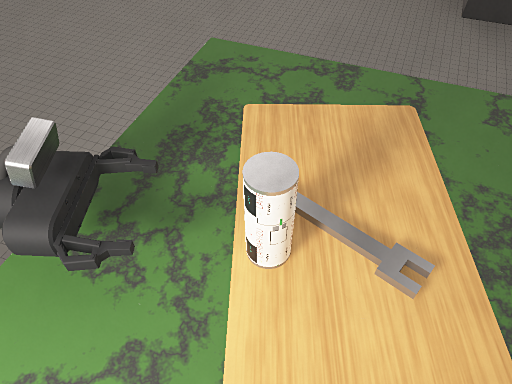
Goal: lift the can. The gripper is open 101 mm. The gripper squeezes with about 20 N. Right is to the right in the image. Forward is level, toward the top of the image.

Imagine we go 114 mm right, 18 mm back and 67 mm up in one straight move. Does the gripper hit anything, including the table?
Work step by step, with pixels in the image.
Path of the gripper's tip: (145, 203) to (250, 172)
Height above the table: 72 mm to 139 mm
Nothing is in the way.
Answer: No.
